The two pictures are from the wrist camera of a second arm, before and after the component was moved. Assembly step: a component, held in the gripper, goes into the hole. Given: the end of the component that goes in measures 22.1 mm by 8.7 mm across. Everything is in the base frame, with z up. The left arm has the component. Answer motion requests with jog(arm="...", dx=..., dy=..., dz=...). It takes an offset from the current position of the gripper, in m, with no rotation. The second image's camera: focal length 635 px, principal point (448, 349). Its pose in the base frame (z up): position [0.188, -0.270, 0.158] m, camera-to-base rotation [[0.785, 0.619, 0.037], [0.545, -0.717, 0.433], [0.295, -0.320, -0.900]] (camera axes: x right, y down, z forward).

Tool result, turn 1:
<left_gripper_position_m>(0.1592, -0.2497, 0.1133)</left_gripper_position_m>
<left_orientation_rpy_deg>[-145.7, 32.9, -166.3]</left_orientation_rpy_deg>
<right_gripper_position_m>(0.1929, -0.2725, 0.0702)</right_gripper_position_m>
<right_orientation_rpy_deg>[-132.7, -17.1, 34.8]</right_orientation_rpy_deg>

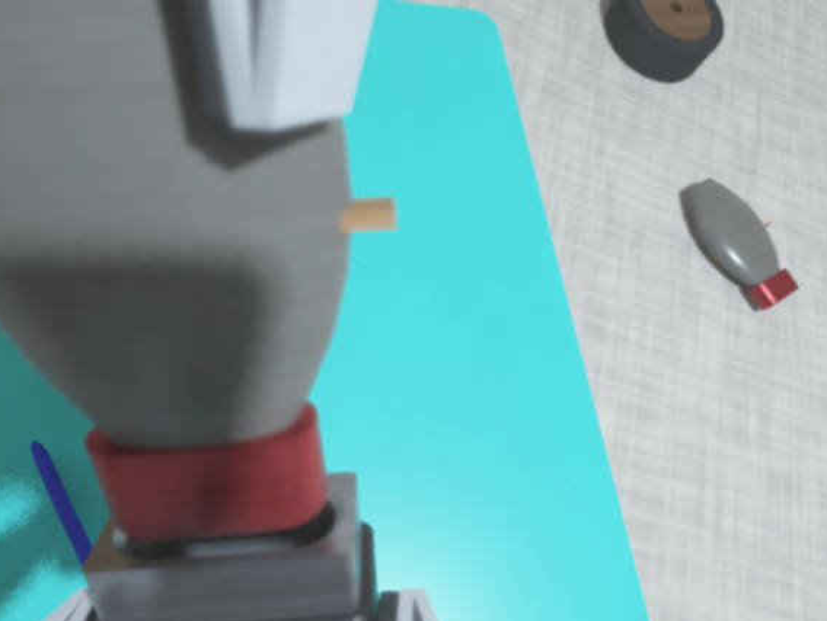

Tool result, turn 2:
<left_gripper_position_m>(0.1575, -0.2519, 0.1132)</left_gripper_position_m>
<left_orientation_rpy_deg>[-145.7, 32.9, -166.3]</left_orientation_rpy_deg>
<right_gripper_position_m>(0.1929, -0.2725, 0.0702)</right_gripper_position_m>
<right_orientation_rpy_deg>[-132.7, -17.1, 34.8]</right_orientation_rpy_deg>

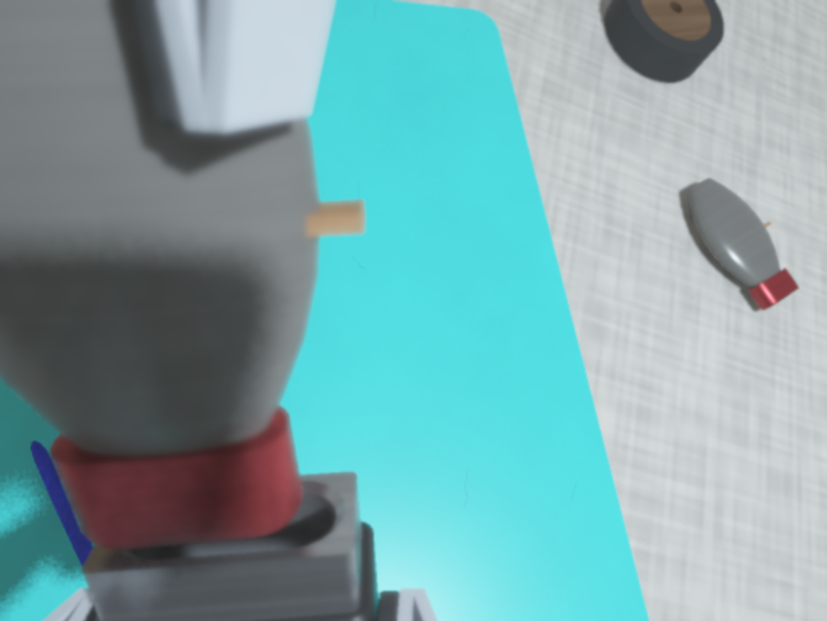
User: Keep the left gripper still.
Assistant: jog(arm="left", dx=0.0000, dy=0.0000, dz=0.0000)

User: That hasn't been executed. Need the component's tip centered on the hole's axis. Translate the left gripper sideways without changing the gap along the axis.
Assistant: jog(arm="left", dx=0.0012, dy=0.0033, dz=-0.0011)
